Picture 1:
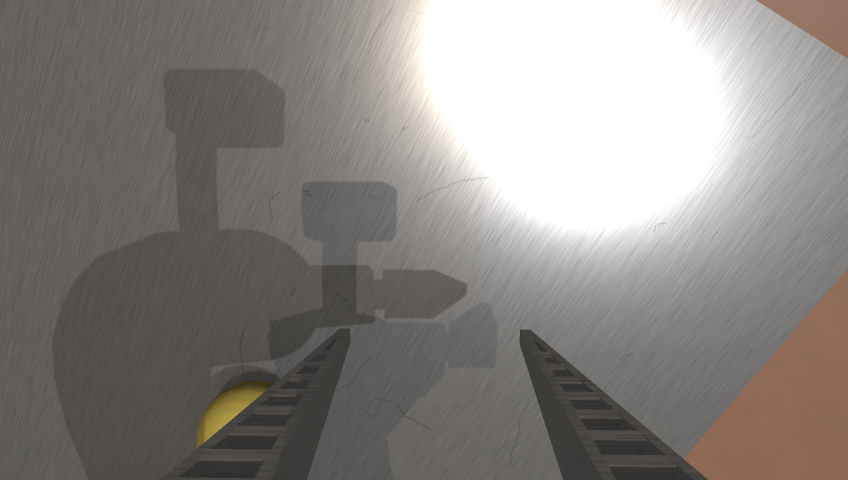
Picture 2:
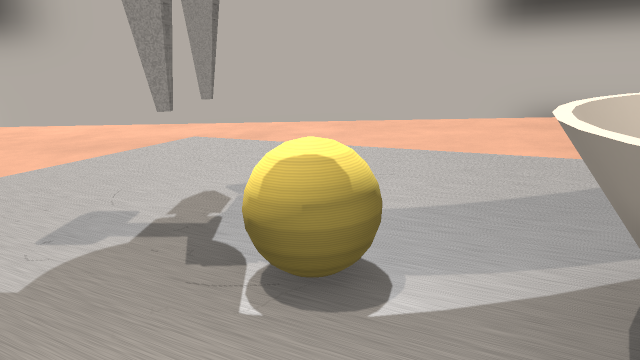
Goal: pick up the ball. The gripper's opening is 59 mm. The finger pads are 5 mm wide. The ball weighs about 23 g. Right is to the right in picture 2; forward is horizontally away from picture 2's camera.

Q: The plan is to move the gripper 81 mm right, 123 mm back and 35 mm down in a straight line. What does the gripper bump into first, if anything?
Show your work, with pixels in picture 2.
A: Path of the gripper's tip: [189, 104] to [413, 290]
Height above the table: 46 mm to 11 mm
After 70 mm, a finger hits the ball at [248, 180].
Answer: The ball
